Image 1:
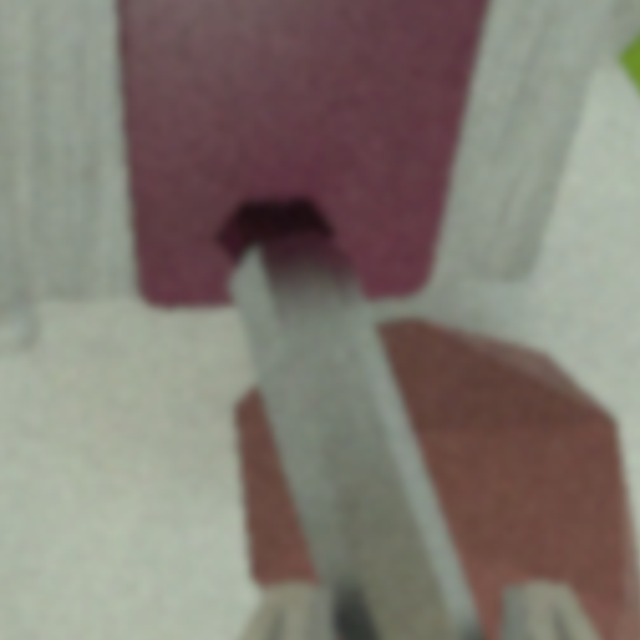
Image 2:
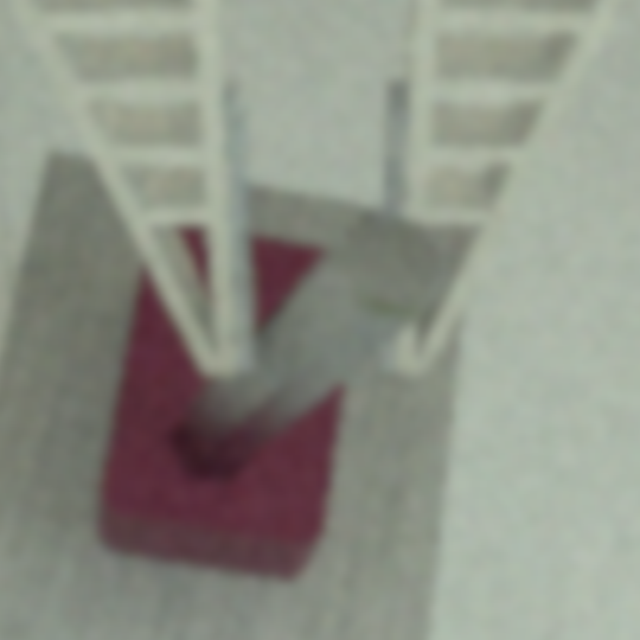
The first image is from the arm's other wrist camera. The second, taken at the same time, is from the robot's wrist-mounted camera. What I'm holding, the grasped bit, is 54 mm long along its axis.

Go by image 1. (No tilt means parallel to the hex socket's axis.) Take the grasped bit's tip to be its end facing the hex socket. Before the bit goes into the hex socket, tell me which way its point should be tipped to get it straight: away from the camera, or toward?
Away

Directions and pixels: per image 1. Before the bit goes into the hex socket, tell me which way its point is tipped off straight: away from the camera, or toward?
Toward

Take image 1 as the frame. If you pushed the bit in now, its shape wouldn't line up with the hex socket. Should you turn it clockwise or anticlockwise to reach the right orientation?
Turn it clockwise.

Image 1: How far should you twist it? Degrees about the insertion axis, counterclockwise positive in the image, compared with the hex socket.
-6.7

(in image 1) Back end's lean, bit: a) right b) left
a

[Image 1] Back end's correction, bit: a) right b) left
b

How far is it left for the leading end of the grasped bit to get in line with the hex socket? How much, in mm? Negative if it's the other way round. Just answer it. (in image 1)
+0.7

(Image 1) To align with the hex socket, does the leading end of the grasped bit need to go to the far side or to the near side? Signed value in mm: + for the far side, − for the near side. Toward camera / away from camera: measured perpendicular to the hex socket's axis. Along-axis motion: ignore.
+0.8

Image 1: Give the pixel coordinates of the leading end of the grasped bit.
x=286, y=261

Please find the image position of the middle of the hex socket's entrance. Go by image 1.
x=275, y=235

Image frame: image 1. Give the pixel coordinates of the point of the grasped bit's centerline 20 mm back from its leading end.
x=359, y=483

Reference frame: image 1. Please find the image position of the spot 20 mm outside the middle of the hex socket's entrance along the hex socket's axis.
x=298, y=441

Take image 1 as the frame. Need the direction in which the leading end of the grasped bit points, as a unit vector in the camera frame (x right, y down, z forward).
[-0.31, -0.85, 0.42]

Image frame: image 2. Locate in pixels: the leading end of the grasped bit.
x=222, y=425

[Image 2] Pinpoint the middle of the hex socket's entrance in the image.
x=212, y=443

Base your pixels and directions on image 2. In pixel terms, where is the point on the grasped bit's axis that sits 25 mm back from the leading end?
x=287, y=362

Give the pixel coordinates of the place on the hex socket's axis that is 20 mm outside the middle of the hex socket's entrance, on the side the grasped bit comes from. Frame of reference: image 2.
x=230, y=371

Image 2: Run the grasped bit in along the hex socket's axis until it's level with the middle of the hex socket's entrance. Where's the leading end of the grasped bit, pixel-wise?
x=219, y=437

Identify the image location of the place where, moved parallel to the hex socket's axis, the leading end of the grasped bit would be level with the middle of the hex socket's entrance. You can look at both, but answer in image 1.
x=283, y=228

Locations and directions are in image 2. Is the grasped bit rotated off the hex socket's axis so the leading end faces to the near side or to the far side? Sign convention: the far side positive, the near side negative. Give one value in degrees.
+5.5

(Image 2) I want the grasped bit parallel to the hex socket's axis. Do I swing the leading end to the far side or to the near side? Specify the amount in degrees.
5.5° to the near side
